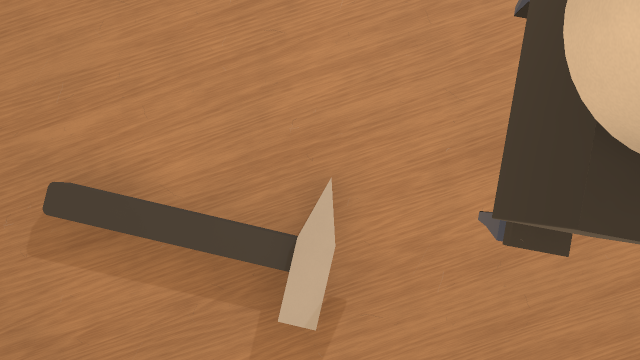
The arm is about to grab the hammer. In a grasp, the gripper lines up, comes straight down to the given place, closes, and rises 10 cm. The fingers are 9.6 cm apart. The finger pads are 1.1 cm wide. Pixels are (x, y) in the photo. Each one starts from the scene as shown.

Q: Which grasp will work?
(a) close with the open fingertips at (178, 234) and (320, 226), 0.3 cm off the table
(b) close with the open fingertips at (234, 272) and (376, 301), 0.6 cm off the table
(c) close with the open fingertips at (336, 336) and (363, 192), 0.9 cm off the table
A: (b)
